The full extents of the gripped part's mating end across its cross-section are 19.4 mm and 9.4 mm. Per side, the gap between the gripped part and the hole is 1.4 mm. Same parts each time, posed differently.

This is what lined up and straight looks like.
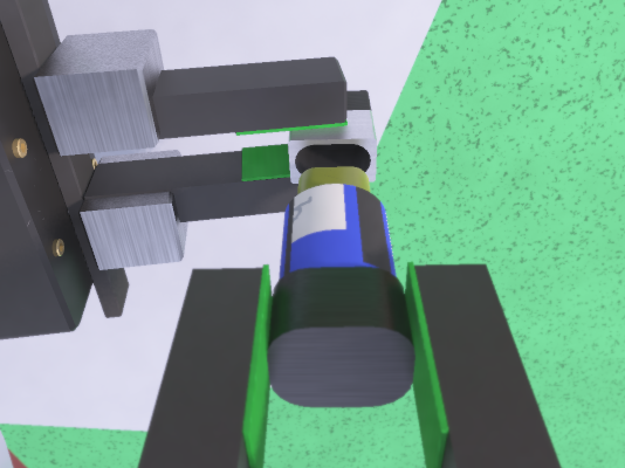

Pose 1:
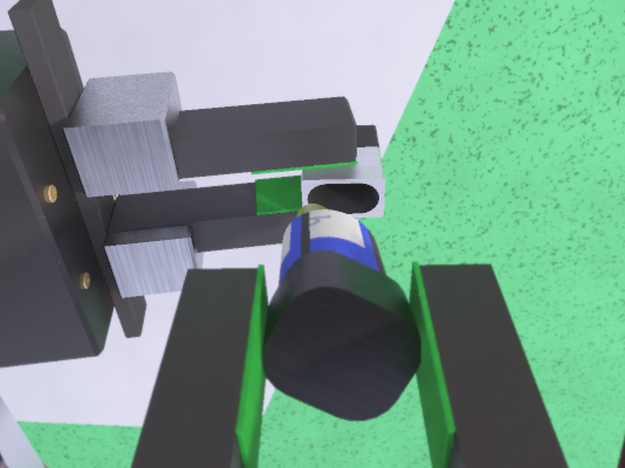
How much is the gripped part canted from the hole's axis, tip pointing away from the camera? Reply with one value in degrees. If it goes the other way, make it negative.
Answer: 19
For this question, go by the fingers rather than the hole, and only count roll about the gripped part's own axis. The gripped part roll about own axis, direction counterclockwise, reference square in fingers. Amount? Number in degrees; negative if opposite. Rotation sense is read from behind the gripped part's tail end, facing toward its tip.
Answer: -30
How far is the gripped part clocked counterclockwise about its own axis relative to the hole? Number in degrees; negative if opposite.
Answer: -30
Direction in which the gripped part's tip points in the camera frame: [-0.01, -0.23, 0.97]

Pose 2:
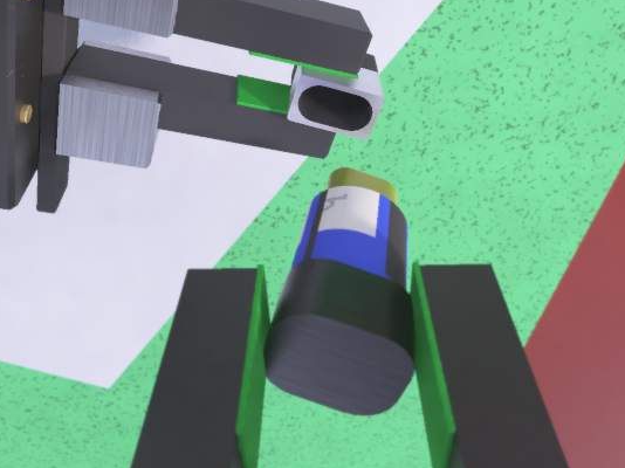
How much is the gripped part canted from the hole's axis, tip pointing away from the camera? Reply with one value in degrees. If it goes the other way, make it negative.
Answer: 3
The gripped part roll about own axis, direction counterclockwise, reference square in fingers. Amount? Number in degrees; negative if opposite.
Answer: -19
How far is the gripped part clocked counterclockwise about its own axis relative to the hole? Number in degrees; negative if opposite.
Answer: 0
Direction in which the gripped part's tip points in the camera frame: [0.17, -0.49, 0.86]

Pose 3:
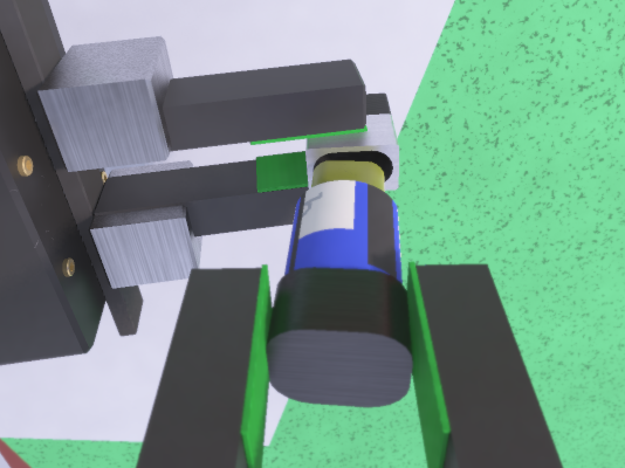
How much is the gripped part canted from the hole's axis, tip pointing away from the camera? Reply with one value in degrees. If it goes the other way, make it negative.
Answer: -2
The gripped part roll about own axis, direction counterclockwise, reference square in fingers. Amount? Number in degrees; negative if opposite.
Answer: 0
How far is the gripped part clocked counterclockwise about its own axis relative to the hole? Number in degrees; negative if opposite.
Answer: -2
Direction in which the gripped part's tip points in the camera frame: [0.09, -0.56, 0.82]

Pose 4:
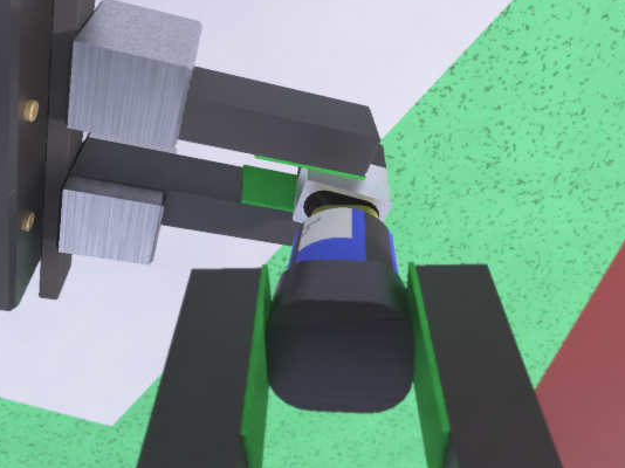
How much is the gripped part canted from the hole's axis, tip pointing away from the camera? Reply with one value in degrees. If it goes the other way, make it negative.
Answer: 15
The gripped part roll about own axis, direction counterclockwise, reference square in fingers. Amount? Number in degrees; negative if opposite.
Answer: -1
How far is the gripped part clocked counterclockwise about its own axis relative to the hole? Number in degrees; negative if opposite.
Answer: 19
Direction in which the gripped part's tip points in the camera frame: [0.08, -0.27, 0.96]
